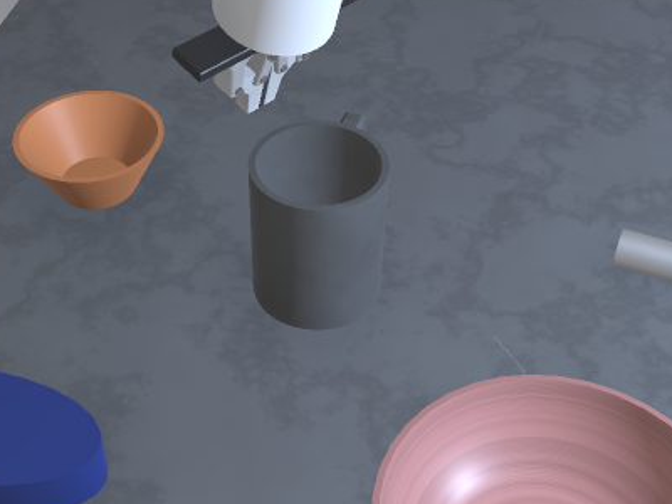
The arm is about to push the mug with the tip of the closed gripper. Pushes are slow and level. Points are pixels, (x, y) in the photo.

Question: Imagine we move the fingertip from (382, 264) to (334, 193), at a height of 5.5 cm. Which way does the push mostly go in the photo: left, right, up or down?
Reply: up

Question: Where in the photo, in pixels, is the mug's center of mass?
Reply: (321, 226)

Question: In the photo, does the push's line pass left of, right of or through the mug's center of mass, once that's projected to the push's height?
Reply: Right of it

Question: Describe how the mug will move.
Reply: It slides, and turns counterclockwise by about 15° (seen from above).
